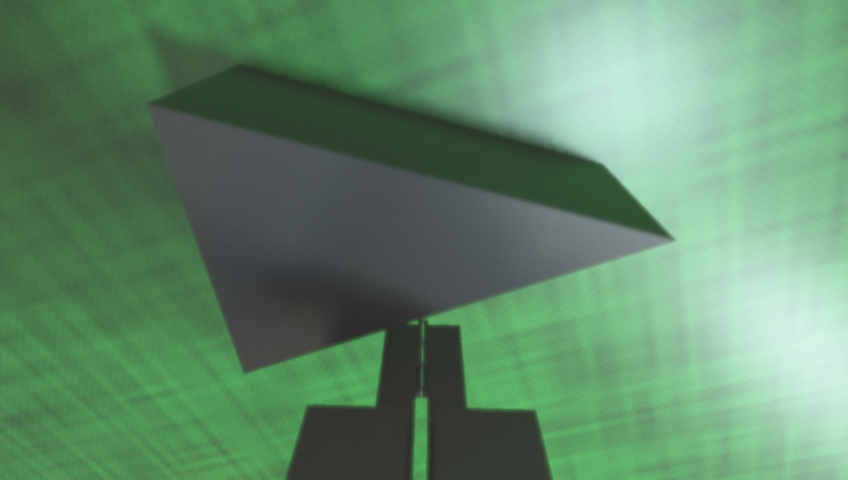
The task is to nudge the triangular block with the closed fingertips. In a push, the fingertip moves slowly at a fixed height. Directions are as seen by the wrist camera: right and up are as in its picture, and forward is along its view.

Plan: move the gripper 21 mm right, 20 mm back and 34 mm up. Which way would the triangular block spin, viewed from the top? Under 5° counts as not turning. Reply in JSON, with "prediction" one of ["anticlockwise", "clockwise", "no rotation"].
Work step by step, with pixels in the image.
The push goes from (422, 335) to (531, 184).
In the image, it goes mostly up.
The center of mass is at (369, 208). Projected to the push's height, it's at (371, 199).
The push's line passes right of the center of mass.
Pushing up, right of the center of mass, turns it counterclockwise.
Answer: {"prediction": "anticlockwise"}

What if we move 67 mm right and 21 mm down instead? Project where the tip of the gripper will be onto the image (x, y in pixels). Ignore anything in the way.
(702, 423)

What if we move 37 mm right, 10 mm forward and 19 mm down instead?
(563, 399)

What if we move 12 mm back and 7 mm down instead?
(422, 379)
